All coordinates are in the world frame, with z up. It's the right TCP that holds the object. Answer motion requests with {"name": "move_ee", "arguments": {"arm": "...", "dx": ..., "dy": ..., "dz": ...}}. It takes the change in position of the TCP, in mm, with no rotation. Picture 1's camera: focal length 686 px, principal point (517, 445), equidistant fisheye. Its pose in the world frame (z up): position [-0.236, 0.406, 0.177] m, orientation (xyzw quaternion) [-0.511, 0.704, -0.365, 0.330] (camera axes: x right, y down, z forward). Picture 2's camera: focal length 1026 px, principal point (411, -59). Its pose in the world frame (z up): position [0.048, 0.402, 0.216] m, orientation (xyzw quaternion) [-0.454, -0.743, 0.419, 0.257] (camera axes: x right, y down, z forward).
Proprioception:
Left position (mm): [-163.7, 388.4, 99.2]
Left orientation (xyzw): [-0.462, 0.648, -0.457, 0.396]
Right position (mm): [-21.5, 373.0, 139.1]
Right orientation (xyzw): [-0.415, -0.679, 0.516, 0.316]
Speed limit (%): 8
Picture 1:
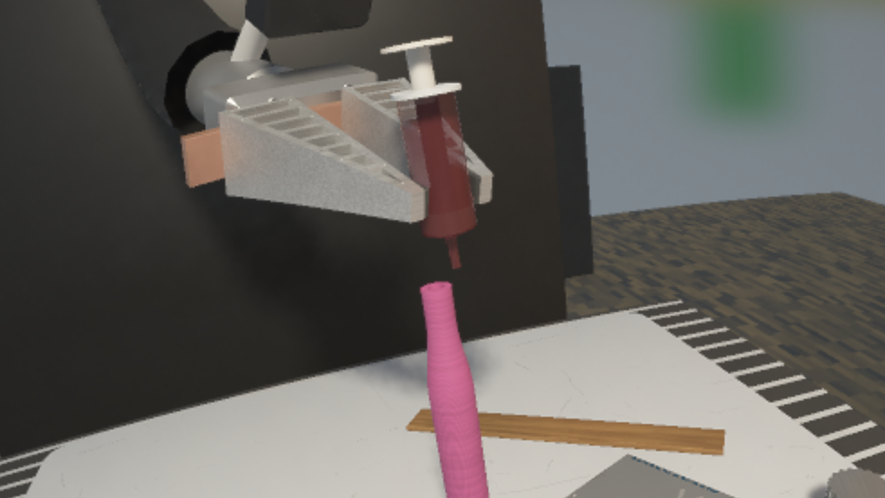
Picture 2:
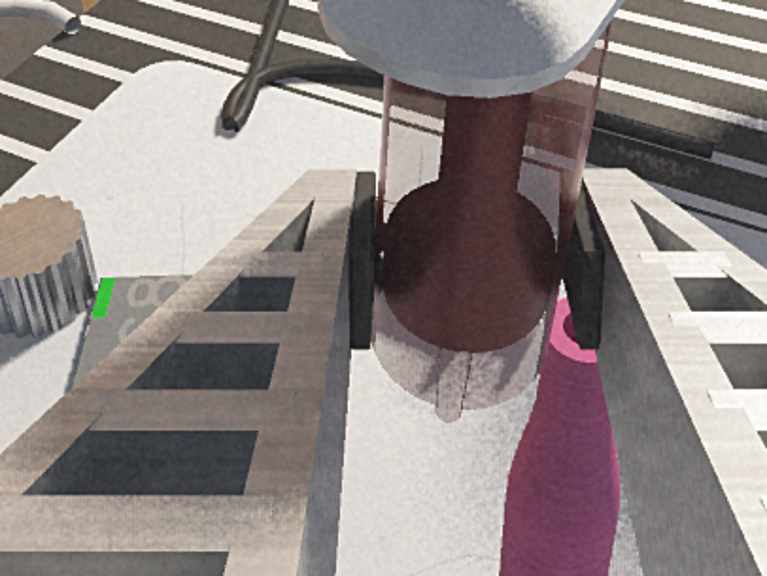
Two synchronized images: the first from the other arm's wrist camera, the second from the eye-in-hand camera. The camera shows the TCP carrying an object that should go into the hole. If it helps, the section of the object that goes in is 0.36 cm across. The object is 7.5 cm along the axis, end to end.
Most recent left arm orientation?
[-0.462, 0.648, -0.457, 0.396]
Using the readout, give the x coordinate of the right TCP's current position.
-21.5
